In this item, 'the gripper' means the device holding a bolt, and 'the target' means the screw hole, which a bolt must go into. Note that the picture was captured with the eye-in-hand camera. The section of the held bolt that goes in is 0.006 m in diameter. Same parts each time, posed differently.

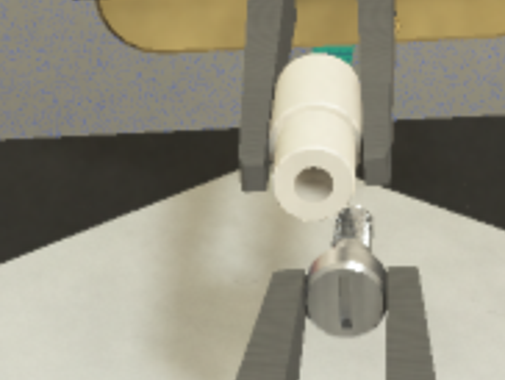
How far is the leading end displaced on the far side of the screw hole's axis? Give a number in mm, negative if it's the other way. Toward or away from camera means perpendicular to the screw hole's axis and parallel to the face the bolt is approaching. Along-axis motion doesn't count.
2.6
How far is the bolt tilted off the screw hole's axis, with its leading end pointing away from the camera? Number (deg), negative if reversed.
3
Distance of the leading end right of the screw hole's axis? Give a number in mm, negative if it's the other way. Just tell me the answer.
6.5

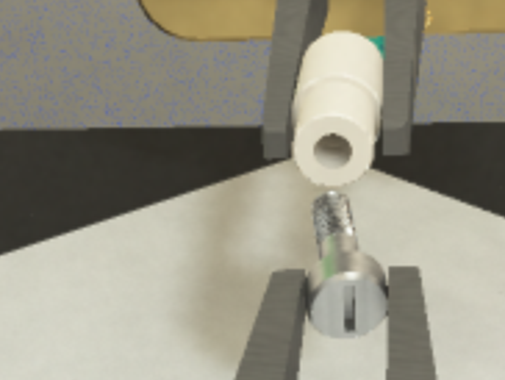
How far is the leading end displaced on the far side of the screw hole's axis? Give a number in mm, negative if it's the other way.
2.6
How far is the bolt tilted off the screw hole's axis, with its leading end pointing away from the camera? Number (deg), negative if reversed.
-7
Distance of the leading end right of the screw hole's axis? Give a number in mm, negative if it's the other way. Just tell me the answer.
0.7

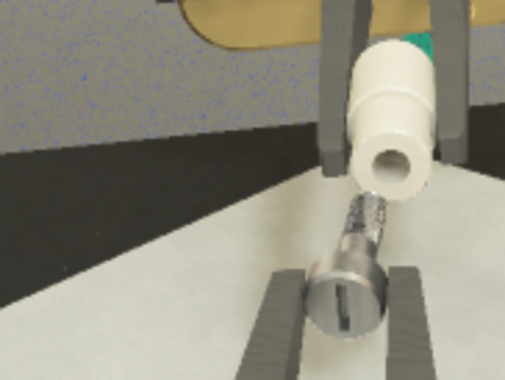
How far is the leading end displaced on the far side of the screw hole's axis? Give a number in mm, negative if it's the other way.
0.5
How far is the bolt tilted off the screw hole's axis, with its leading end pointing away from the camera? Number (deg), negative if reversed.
-6
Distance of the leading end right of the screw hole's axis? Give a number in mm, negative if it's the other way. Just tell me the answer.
-3.1

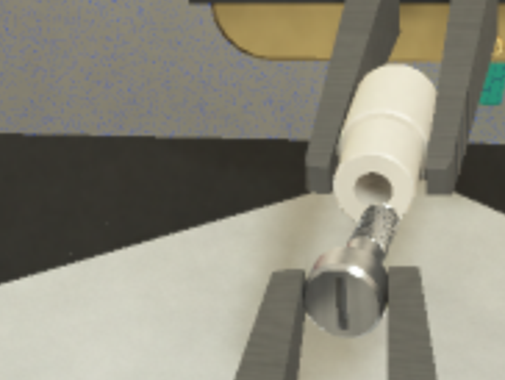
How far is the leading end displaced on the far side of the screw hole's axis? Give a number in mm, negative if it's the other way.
-0.8
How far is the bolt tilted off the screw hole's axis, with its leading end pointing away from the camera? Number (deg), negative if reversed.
-2
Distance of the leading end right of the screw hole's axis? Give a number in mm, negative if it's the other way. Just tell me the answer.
2.3

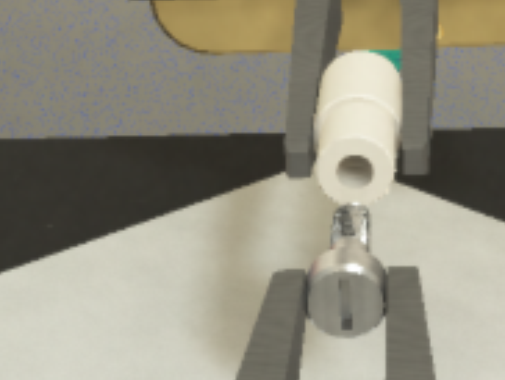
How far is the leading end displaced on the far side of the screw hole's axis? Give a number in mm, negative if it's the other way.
-0.1
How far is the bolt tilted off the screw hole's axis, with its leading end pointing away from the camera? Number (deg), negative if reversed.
0
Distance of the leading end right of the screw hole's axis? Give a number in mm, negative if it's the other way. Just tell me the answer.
0.1

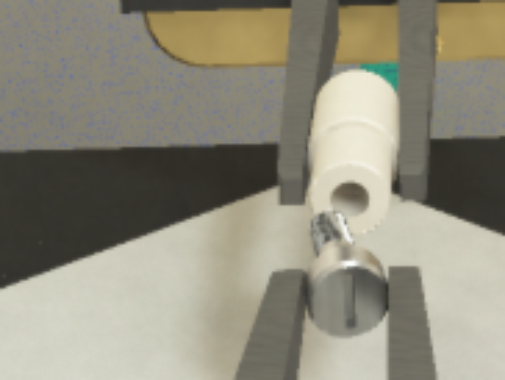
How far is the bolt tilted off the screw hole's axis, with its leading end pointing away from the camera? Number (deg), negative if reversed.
5
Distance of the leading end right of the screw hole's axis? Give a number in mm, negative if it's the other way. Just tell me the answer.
-3.0

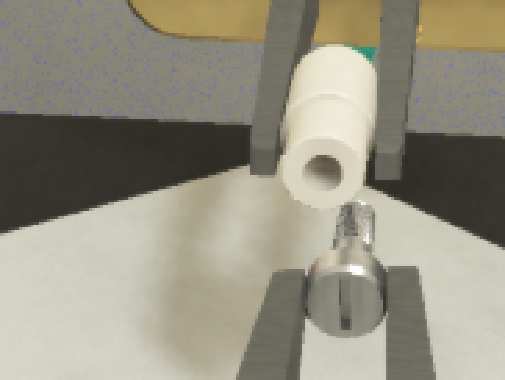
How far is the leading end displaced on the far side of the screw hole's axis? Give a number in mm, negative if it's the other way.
3.9
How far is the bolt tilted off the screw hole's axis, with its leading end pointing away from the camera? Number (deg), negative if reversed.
-1
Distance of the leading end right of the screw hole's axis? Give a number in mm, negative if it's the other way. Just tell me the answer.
5.9

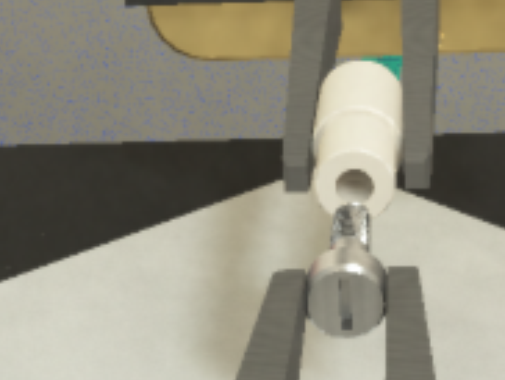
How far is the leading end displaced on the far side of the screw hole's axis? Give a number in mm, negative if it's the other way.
0.0
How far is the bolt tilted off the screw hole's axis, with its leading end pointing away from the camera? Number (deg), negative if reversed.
0
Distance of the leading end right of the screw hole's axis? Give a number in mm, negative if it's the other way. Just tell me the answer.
0.0
